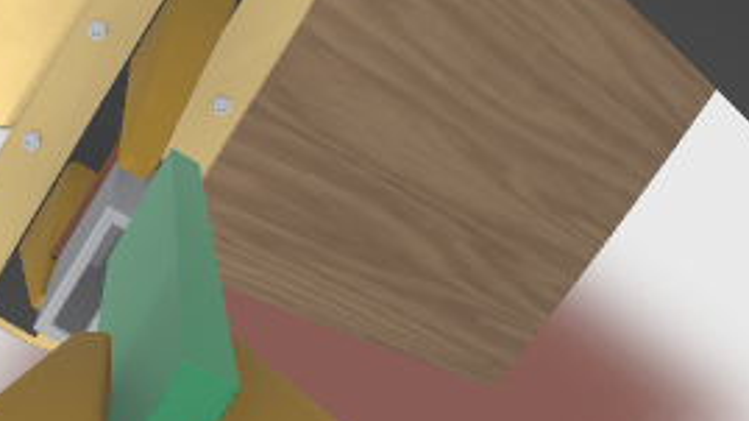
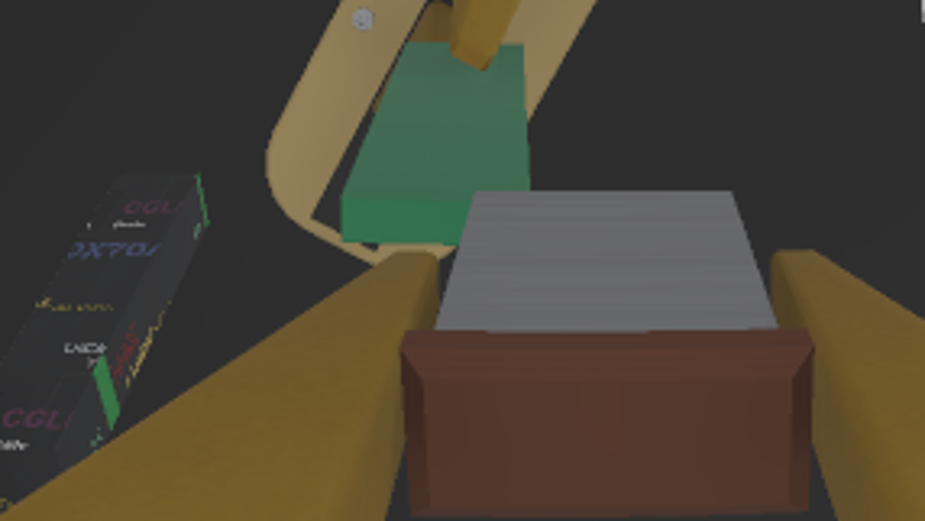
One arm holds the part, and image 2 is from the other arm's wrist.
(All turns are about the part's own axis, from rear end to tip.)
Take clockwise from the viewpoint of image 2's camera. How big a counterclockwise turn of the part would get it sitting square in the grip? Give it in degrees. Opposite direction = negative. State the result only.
-28
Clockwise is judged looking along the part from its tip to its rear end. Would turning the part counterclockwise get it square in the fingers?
no
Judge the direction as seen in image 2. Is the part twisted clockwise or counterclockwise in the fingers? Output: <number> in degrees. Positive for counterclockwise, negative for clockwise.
28
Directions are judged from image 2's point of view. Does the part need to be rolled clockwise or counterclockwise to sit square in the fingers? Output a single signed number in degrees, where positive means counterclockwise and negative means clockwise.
-28
